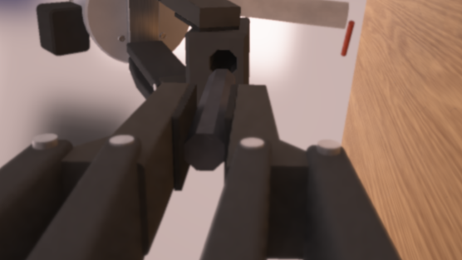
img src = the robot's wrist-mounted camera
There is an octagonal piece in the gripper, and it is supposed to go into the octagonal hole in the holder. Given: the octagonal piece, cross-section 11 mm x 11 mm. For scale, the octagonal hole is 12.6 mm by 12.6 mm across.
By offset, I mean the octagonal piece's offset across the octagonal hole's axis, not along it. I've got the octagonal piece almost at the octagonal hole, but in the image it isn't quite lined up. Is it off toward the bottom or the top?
bottom
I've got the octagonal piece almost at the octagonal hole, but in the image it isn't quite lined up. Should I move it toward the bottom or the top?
top
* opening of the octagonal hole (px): (223, 63)
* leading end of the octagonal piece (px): (222, 81)
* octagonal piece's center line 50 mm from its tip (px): (211, 124)
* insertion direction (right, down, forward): [0.00, -0.30, 0.96]
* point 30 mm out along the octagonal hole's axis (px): (217, 79)
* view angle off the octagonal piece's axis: 16°
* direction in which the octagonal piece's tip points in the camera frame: [0.00, -0.31, 0.95]
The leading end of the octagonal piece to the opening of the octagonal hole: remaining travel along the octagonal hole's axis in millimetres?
Can't tell exactly when looking along the axis: roughly 15 to 36 mm. A side view would settle it.
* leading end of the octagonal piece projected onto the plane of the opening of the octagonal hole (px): (225, 70)
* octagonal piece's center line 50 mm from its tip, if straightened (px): (210, 121)
